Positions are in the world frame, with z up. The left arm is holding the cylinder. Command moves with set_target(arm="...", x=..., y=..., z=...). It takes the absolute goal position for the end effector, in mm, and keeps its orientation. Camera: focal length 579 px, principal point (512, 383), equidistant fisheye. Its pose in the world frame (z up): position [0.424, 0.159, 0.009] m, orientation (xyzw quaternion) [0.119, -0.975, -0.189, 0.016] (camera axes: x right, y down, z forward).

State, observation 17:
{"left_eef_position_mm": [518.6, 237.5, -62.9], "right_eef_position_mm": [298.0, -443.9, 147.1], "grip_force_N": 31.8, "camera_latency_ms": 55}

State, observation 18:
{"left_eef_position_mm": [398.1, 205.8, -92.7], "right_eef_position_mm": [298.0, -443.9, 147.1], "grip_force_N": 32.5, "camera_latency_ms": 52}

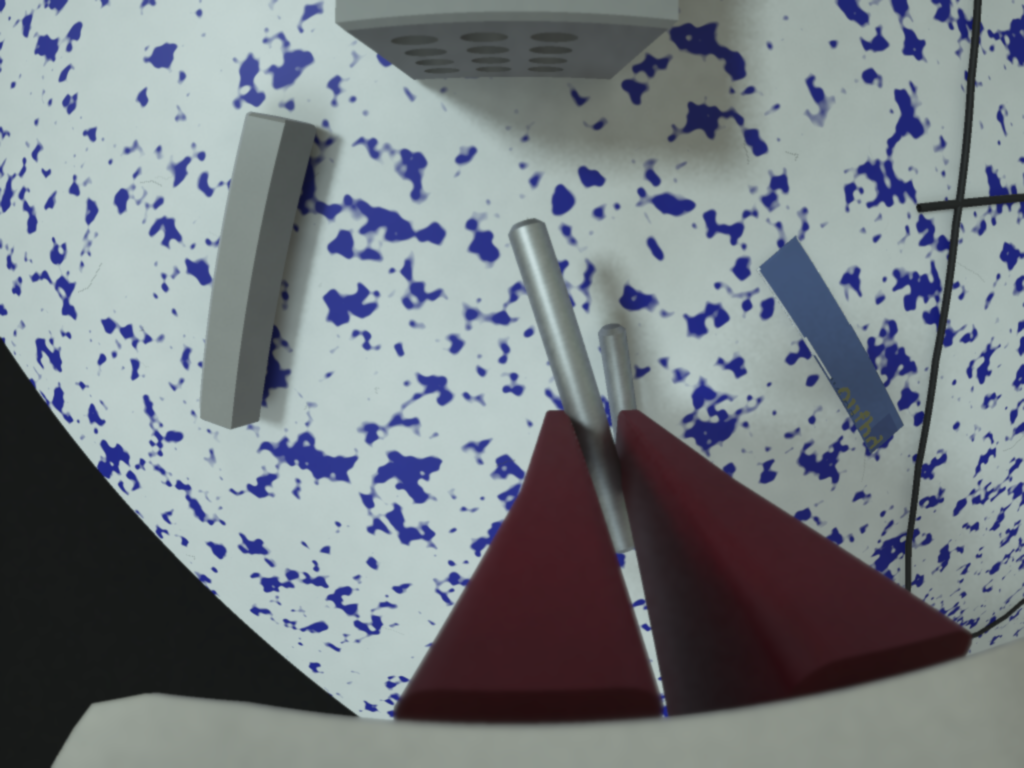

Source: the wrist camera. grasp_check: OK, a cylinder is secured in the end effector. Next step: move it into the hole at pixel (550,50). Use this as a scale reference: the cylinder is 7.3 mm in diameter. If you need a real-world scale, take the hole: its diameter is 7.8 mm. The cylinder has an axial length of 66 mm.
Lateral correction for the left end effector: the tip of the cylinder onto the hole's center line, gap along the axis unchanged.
set_target(arm="left", x=393.5, y=204.7, z=-91.6)
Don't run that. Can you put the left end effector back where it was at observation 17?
set_target(arm="left", x=518.6, y=237.5, z=-62.9)
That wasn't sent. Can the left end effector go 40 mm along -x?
set_target(arm="left", x=358.1, y=205.8, z=-92.7)
